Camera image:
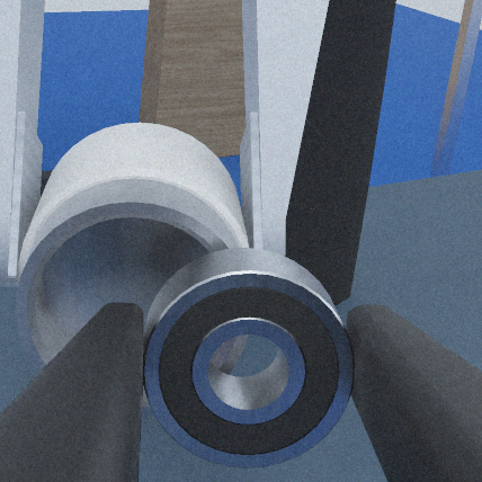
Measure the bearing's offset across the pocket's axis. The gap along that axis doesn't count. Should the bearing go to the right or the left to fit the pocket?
It should go to the left.
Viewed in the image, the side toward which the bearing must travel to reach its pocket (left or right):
Left
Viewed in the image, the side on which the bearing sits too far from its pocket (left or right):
Right
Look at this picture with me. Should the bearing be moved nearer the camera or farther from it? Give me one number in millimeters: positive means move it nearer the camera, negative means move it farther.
+4 mm
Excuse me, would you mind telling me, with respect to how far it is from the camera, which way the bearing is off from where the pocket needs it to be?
Too far from the camera
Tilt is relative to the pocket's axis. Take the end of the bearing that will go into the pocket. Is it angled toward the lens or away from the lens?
Away from the lens
